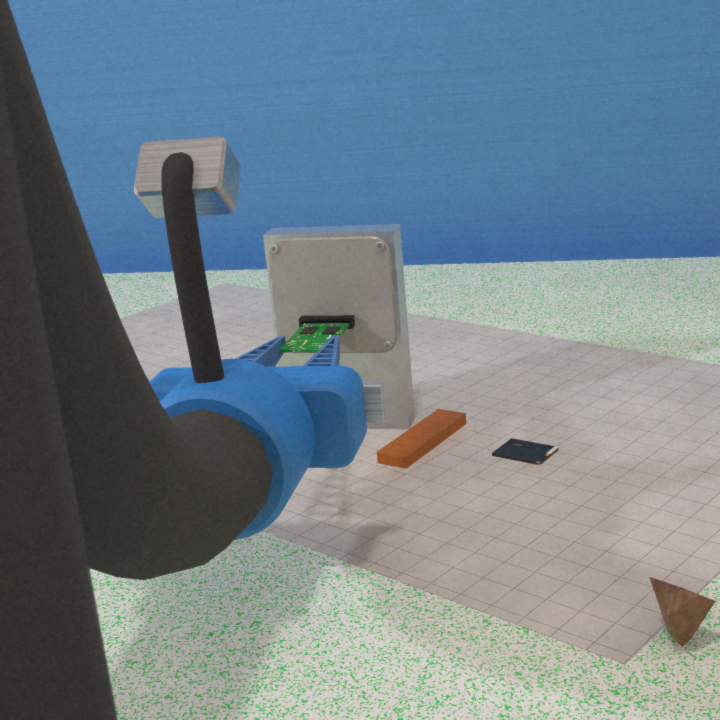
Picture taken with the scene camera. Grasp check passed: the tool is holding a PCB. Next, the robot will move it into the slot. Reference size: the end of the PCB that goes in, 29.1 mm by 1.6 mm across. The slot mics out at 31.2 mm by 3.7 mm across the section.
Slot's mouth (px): (325, 324)
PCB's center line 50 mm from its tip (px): (303, 350)
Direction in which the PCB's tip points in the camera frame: [0.25, -0.33, 0.91]
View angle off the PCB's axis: 24°
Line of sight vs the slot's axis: 24°
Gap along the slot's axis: 0.2 mm
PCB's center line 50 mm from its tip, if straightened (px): (303, 350)
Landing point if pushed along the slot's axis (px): (326, 324)
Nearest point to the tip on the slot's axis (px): (325, 324)

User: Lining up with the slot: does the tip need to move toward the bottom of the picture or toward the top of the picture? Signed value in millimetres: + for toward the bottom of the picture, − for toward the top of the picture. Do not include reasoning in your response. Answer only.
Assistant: -0.1
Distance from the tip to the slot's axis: 1.0 mm
